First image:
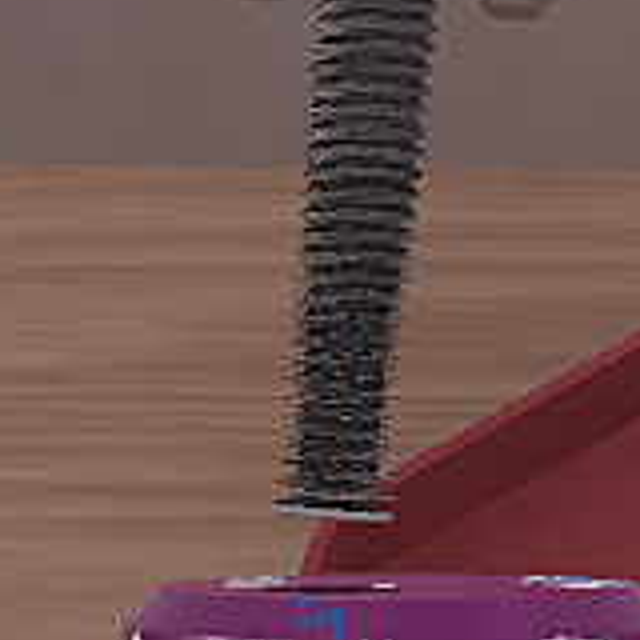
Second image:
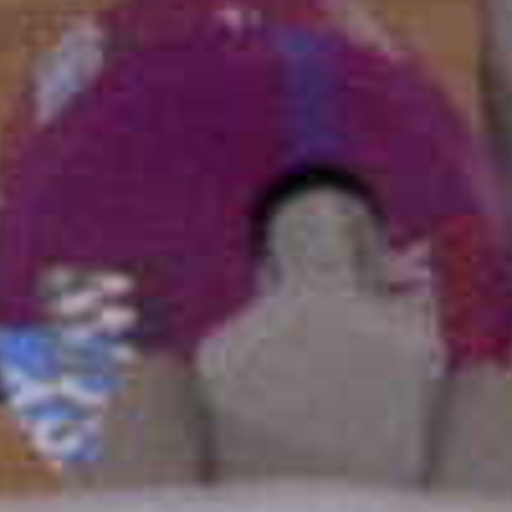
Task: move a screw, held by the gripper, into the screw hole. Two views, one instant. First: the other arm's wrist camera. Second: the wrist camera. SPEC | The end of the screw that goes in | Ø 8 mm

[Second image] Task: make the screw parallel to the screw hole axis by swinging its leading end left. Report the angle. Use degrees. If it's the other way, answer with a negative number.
5.5
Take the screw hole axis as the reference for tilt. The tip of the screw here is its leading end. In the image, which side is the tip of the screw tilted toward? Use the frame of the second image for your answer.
Right
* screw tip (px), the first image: (331, 517)
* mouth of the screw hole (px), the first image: (332, 589)
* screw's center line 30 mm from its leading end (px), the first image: (374, 39)
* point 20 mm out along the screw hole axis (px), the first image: (331, 274)
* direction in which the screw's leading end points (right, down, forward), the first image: [-0.10, 0.98, 0.15]
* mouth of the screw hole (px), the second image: (315, 228)
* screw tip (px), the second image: (323, 248)
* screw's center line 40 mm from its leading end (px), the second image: (319, 420)
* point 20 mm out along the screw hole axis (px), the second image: (344, 301)
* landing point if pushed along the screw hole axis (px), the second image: (317, 232)
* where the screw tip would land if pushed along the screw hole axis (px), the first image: (331, 589)
